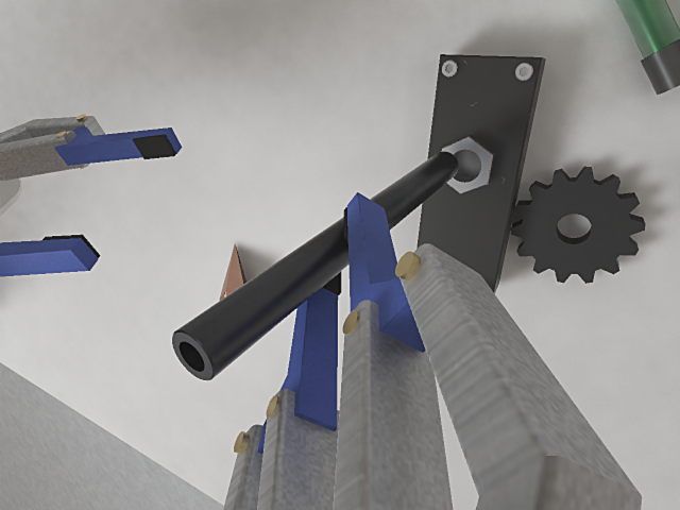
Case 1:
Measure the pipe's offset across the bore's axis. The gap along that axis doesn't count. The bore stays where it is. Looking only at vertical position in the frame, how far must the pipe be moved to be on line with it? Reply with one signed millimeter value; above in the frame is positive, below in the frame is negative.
-2.8 mm
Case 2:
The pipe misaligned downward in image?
No
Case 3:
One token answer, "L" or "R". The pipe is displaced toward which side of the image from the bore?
L
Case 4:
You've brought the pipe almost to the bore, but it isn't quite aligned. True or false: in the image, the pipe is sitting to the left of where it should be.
True
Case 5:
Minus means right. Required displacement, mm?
-4.5 mm
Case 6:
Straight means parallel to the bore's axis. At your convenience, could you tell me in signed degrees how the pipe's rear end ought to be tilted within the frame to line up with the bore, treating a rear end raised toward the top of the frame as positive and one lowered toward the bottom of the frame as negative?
+7.0°
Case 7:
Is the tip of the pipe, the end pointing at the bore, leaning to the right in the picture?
Yes
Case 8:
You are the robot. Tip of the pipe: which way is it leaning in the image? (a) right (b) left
a
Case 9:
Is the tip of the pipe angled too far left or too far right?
Too far right
